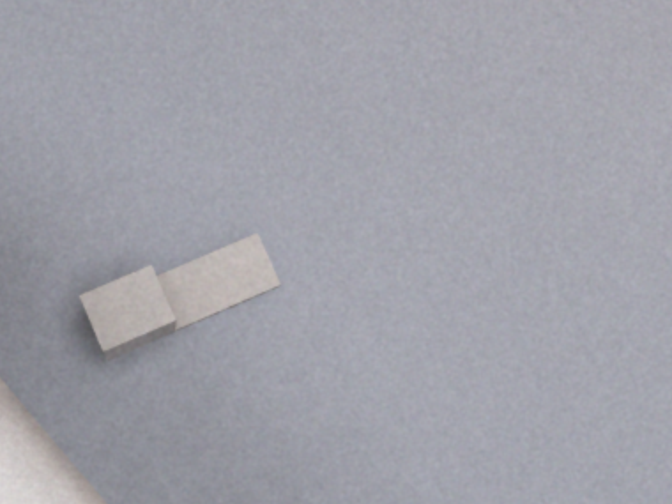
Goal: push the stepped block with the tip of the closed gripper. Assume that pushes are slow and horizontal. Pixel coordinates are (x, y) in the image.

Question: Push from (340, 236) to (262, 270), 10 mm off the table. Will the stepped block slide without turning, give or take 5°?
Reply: Yes.
